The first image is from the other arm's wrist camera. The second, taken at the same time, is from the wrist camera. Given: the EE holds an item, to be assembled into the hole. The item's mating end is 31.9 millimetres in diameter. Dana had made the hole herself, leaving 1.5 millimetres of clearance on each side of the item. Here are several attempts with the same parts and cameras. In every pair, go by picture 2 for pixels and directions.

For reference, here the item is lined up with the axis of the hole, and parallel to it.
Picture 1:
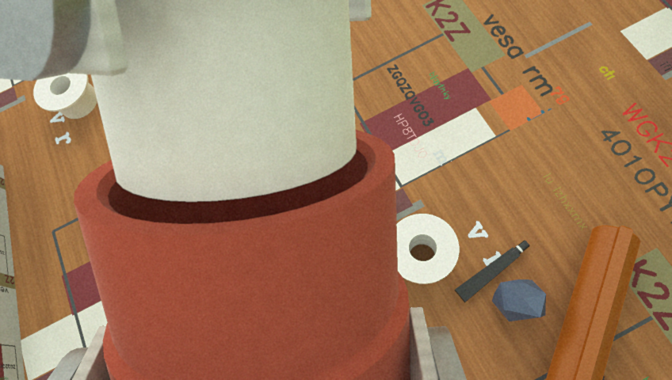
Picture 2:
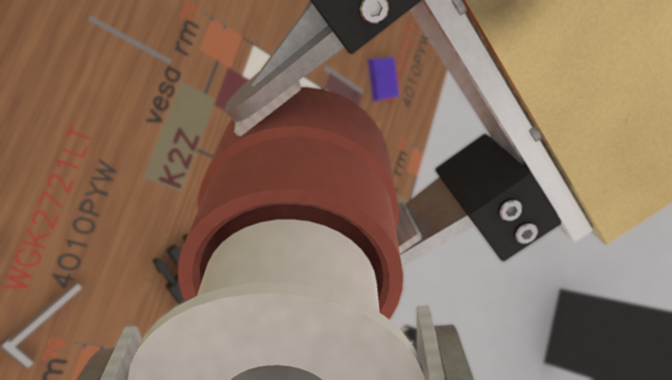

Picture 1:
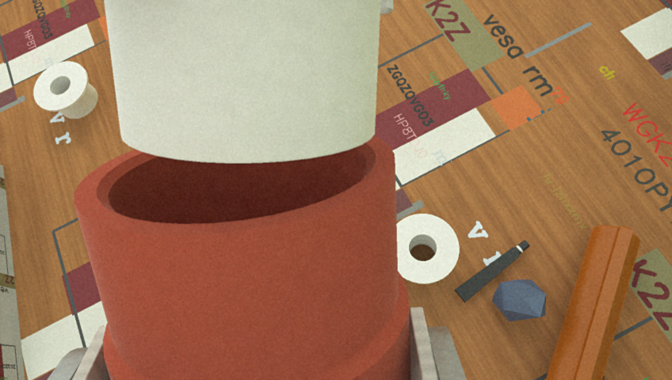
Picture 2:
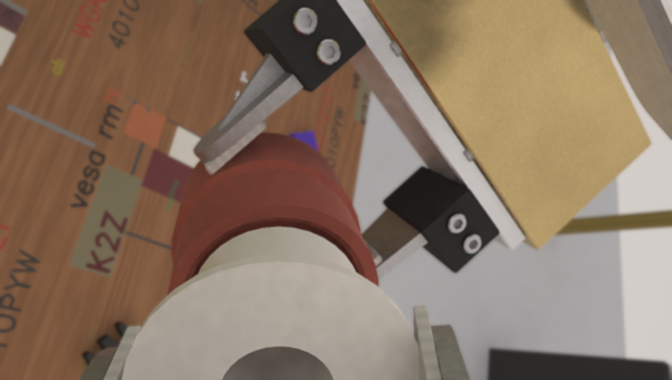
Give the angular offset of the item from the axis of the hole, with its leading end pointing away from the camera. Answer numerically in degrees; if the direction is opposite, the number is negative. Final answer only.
2.9

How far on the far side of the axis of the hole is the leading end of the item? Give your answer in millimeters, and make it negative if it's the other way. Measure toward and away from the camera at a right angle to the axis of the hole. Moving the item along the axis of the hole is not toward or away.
-3.1

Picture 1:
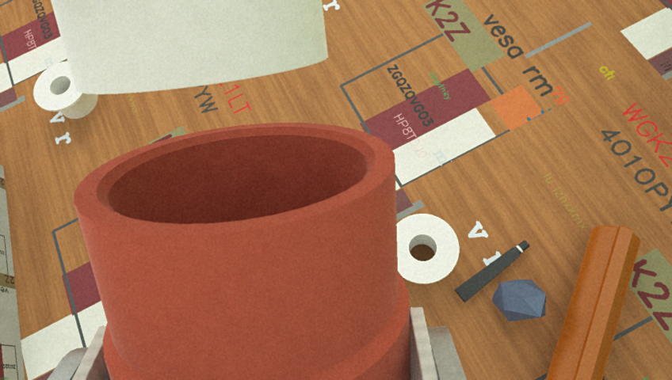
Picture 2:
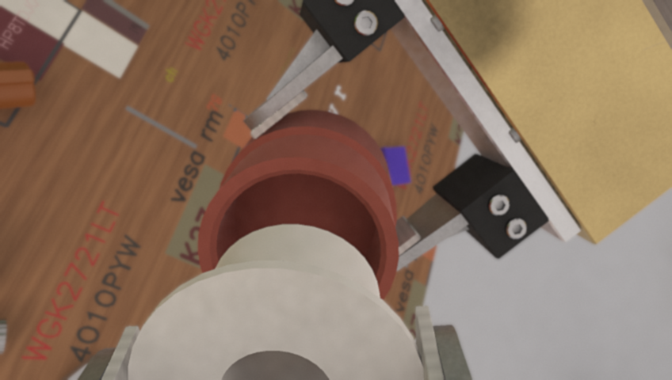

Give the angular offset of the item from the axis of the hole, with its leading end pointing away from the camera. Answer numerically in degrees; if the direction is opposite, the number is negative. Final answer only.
-3.5

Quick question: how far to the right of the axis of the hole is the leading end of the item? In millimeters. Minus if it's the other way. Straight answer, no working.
1.2

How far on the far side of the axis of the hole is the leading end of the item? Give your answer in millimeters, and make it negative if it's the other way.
3.2

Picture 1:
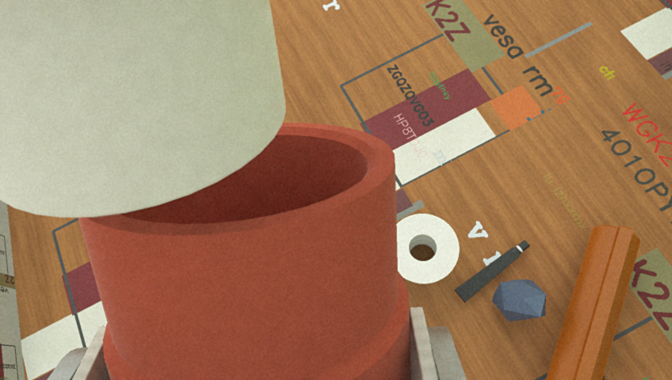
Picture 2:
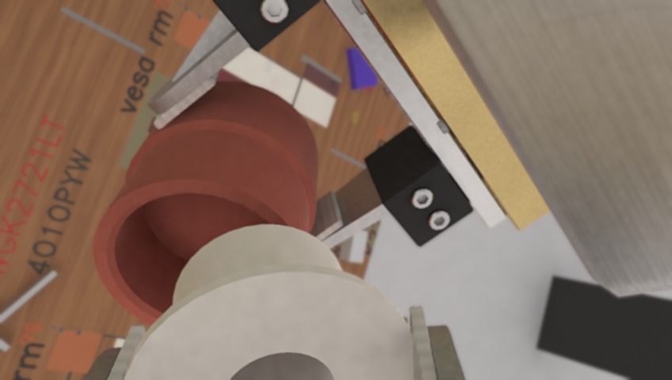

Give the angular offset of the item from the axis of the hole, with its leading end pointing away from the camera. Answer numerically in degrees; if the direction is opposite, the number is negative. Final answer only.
11.8

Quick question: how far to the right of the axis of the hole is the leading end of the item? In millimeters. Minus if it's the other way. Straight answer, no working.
12.9

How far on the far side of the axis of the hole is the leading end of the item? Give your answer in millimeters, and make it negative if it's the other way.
-4.0
